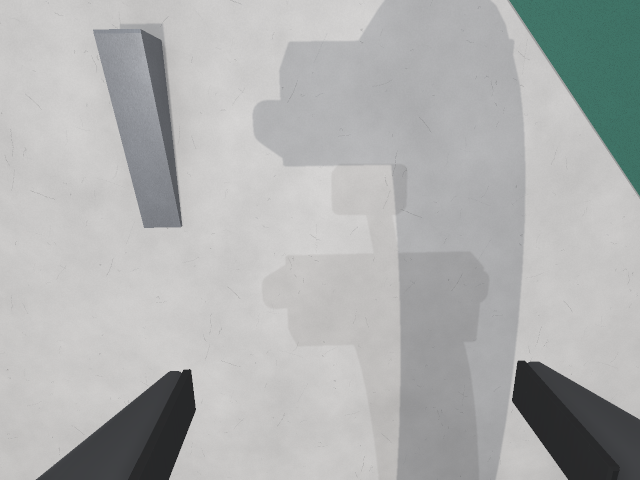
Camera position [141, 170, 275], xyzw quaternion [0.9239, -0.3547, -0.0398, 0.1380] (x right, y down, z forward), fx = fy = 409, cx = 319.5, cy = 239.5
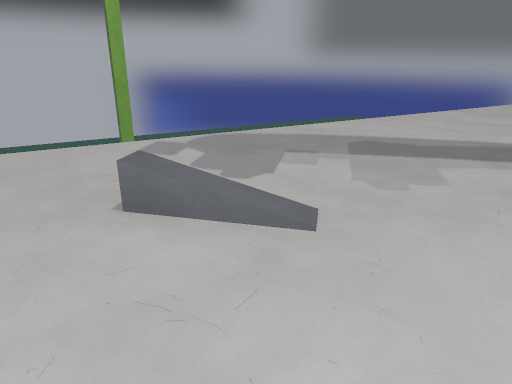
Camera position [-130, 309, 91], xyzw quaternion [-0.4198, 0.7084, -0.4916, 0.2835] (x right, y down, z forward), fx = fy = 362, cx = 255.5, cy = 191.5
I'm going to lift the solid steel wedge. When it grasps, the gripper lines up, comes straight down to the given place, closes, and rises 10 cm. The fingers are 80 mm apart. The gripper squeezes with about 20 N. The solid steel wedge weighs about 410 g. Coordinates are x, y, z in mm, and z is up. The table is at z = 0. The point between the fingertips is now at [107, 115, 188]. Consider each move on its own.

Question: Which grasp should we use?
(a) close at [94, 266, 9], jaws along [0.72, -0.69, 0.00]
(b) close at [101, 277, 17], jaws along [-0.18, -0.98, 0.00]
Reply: (a)

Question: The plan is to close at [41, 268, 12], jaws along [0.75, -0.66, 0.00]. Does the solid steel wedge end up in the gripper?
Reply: No.

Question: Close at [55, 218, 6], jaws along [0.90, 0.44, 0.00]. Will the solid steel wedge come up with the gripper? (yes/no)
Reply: no

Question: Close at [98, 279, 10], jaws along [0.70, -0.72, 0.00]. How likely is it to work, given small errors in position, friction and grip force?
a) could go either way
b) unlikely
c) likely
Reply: b

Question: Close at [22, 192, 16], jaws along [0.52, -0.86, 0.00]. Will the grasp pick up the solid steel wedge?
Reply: No

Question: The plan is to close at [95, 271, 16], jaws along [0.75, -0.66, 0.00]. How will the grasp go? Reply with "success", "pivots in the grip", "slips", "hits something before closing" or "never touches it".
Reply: success

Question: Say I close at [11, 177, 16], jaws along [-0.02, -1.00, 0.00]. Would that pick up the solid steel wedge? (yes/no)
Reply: no

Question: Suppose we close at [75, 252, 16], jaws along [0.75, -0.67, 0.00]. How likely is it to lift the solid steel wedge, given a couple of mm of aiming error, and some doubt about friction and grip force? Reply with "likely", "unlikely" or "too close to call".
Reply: likely

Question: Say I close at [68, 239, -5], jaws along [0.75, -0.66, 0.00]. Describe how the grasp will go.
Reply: A finger hits the table on the way in.
